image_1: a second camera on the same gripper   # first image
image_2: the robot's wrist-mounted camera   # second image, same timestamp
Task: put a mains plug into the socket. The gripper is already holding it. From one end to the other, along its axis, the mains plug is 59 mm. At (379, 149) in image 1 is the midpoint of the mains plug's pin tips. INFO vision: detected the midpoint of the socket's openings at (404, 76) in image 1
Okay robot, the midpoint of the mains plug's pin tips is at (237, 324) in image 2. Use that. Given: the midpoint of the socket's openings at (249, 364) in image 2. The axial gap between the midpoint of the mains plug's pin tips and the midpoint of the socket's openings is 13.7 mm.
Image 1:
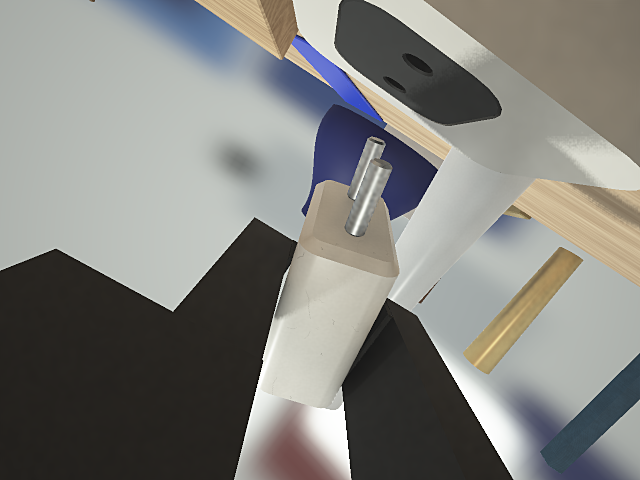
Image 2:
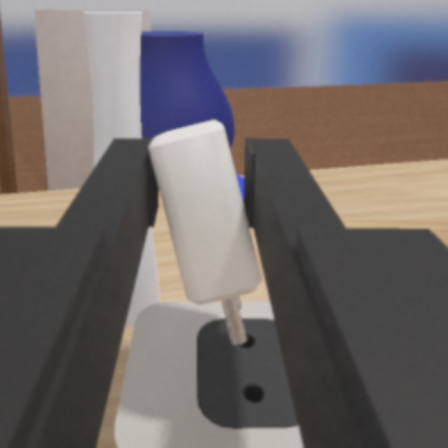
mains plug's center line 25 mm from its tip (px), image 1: (340, 248)
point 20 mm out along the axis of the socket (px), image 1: (347, 165)
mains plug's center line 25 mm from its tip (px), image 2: (216, 240)
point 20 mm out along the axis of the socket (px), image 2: (251, 306)
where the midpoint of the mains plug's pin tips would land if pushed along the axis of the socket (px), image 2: (236, 363)
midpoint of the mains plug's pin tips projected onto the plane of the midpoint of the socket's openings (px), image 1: (420, 88)

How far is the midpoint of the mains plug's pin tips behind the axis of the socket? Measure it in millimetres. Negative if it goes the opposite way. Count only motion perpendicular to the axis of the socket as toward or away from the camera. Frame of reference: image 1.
0.9

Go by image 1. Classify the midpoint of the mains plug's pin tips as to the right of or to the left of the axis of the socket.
right

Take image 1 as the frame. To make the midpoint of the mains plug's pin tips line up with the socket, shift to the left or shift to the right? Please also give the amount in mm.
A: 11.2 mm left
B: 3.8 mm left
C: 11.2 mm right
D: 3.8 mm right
B

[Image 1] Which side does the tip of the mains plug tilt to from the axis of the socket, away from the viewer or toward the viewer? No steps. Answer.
toward

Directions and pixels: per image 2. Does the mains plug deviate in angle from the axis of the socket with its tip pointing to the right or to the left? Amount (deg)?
16 degrees right
